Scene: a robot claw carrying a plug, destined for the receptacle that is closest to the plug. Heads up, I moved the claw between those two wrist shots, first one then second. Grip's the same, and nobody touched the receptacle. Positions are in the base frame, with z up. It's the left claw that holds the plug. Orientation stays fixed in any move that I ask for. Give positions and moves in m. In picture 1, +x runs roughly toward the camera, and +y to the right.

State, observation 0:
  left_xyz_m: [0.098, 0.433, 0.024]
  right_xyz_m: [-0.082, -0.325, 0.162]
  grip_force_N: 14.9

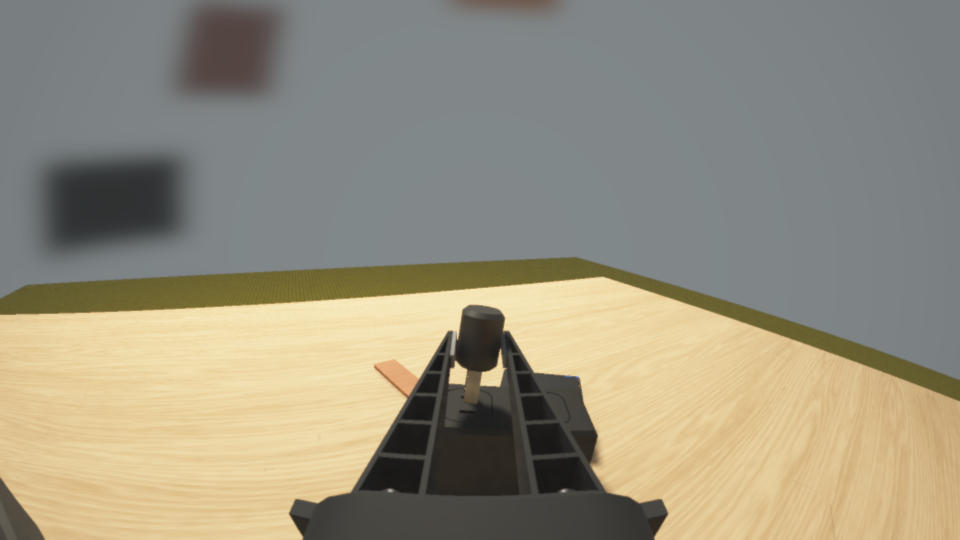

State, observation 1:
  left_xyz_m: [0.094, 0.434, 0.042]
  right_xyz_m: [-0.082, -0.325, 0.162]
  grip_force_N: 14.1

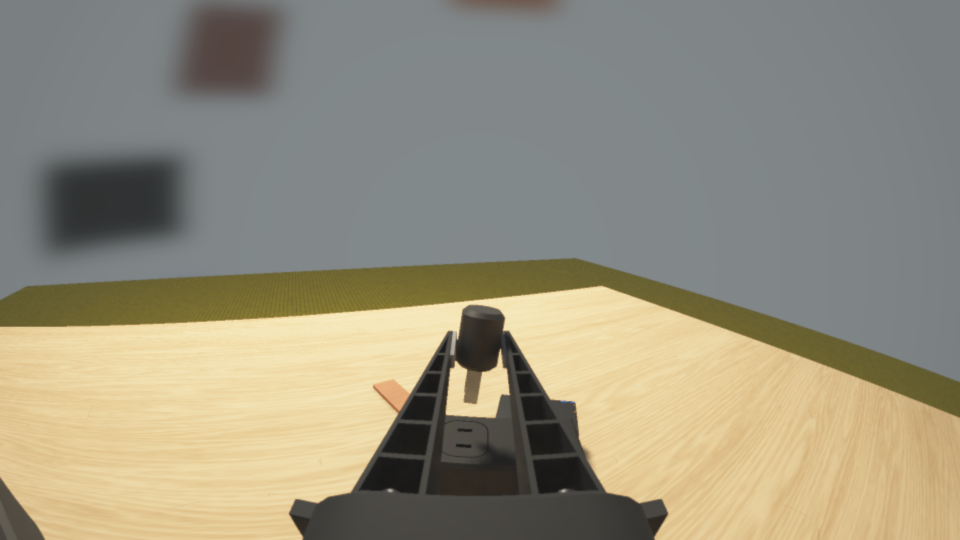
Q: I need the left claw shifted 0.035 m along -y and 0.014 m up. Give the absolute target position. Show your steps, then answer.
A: Now at [0.094, 0.434, 0.042]
Move by [0.000, -0.035, 0.014]
x: 0.094 + 0.000 = 0.094
y: 0.434 - 0.035 = 0.399
z: 0.042 + 0.014 = 0.056
Final answer: [0.094, 0.399, 0.056]
